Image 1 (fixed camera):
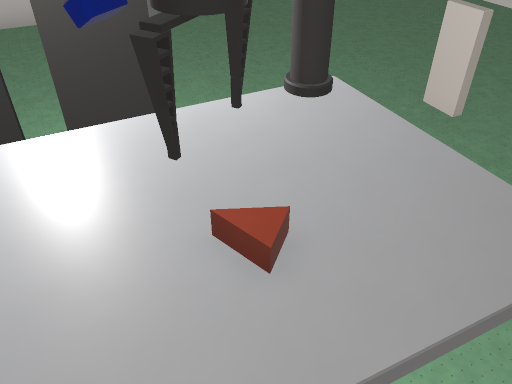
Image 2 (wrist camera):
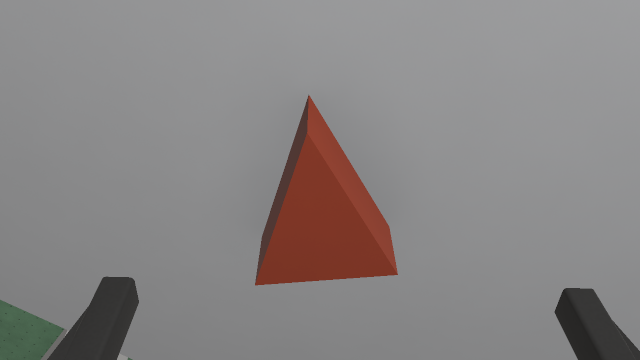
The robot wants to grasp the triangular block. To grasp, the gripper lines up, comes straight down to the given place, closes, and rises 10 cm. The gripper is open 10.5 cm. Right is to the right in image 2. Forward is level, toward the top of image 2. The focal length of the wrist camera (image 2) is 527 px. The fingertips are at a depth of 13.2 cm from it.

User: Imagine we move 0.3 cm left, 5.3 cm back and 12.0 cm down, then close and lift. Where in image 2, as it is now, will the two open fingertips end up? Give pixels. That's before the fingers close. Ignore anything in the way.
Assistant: [222, 193] and [434, 199]

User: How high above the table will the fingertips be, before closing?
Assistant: 0.8 cm

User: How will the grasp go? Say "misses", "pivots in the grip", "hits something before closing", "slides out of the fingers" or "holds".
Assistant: holds

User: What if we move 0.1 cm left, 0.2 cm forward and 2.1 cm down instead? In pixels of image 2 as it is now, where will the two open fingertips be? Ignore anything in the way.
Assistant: [154, 228] and [528, 238]

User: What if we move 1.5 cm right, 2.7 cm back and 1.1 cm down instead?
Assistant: [218, 329] and [572, 337]
